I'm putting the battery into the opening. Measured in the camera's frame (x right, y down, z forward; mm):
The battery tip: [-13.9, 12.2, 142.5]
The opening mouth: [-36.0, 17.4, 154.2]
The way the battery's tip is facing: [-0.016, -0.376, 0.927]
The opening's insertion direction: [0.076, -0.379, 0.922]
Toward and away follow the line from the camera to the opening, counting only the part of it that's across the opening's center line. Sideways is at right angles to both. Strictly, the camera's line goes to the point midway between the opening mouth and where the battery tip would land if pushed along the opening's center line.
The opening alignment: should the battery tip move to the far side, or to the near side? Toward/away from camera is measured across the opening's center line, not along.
far side
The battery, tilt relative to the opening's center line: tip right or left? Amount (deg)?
left, 5 deg
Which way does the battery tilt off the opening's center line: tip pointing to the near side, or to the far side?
far side
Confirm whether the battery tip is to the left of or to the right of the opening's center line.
right
